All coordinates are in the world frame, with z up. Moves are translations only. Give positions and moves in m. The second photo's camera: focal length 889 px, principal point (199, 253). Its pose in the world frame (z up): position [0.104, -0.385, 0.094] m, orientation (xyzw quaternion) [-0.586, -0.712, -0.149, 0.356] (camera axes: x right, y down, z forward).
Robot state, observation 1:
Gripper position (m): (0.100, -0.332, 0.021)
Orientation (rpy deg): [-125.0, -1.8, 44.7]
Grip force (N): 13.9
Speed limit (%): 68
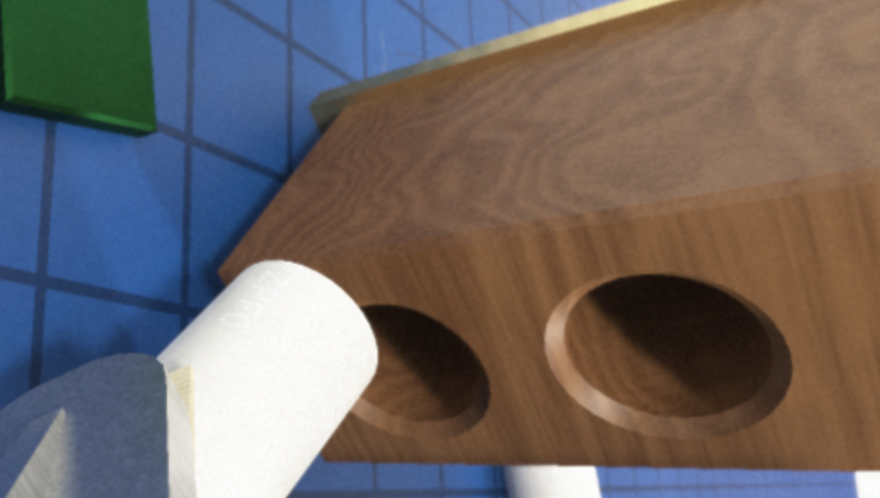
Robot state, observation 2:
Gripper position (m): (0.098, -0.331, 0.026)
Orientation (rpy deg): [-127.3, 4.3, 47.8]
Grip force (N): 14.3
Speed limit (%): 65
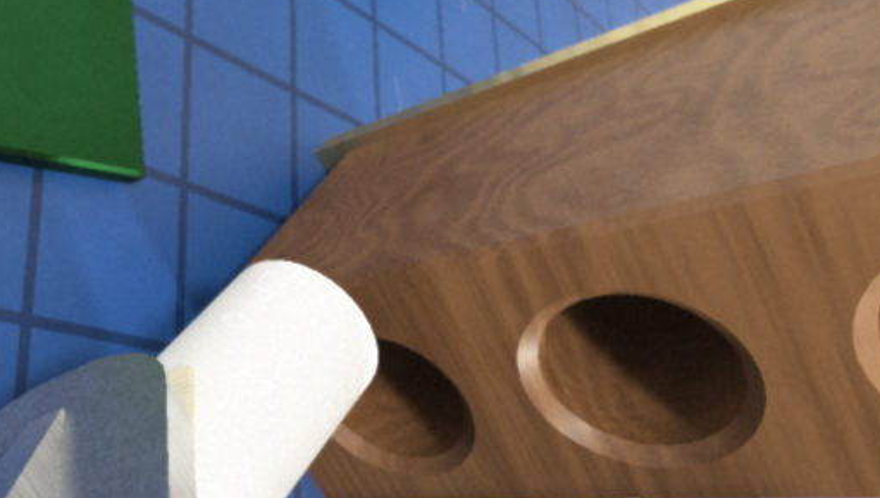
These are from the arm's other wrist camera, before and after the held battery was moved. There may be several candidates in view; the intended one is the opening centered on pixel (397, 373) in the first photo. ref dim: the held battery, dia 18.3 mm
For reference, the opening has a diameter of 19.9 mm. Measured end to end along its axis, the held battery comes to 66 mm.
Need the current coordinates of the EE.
(0.098, -0.331, 0.026)
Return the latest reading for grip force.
14.3 N
